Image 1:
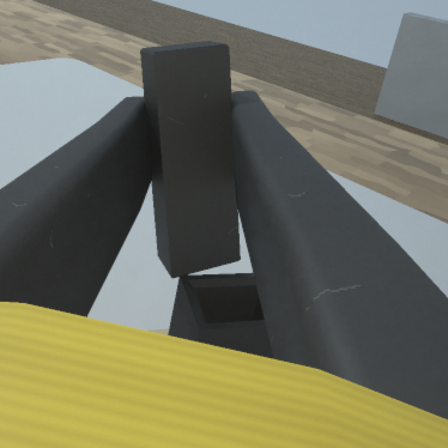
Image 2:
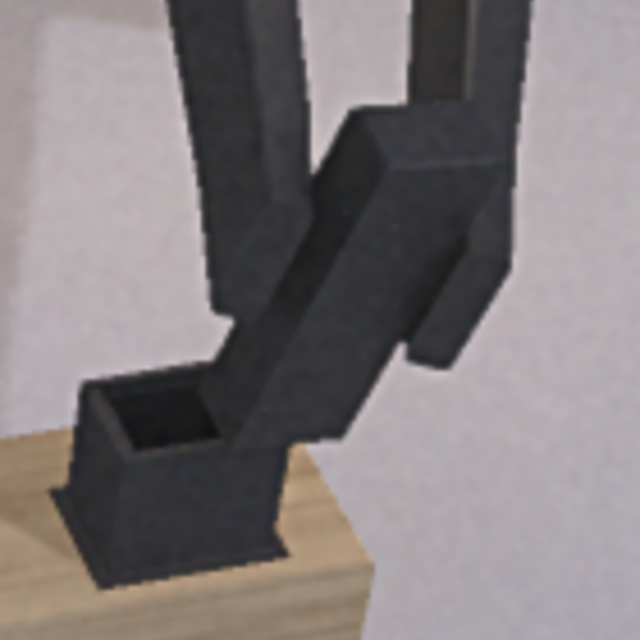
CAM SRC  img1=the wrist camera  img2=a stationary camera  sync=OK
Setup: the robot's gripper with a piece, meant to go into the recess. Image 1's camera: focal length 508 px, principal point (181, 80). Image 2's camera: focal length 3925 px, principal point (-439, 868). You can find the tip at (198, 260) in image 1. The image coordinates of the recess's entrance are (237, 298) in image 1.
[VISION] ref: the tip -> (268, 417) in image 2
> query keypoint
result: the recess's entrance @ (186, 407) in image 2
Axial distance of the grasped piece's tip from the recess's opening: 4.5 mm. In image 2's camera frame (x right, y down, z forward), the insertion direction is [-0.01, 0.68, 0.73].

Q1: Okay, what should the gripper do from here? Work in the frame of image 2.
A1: Swing the piece's rear end 14.5° left and 4.1° farther from the camera, pivoting on its tip. Turn it 4.8° clockwise, as seen from its rear end. Shift the piece 12 mm left and 5 mm farther from the camera. Then guide it straight in.

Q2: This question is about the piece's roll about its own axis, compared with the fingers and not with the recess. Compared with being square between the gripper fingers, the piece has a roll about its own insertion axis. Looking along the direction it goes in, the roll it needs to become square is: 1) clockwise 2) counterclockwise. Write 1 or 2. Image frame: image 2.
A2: 1
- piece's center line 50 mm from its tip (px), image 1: (186, 82)
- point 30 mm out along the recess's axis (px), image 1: (260, 199)
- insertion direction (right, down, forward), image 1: [-0.16, 0.94, 0.29]
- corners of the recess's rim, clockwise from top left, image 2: (108, 391), (234, 370), (265, 423), (137, 444)
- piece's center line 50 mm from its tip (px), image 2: (403, 179)
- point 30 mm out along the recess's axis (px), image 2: (211, 248)
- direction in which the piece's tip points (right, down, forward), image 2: [-0.23, 0.57, 0.79]
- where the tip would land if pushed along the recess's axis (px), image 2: (264, 440)
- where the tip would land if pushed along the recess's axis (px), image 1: (195, 273)
